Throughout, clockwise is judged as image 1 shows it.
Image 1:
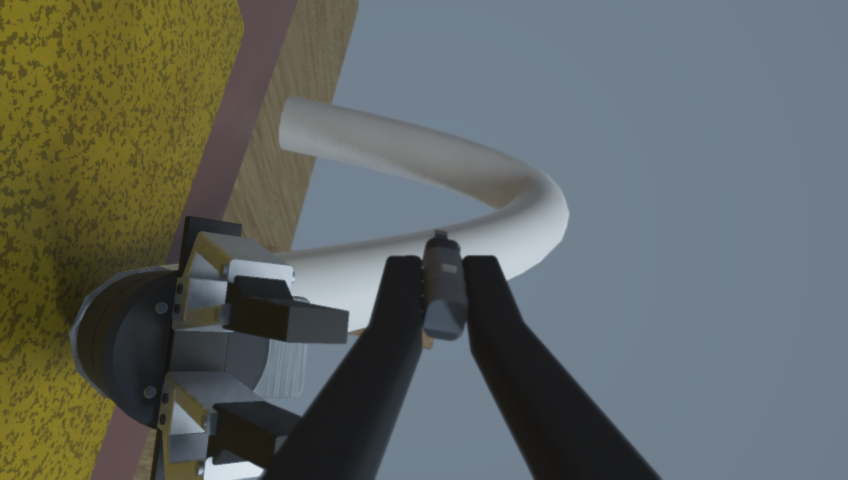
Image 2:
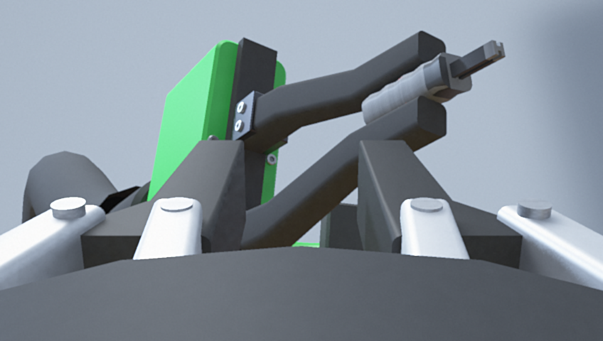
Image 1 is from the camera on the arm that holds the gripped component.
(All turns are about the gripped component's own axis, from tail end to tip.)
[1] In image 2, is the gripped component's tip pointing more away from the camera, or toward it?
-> Toward
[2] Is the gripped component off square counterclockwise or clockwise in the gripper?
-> Clockwise
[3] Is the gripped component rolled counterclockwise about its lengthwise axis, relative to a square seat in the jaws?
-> No
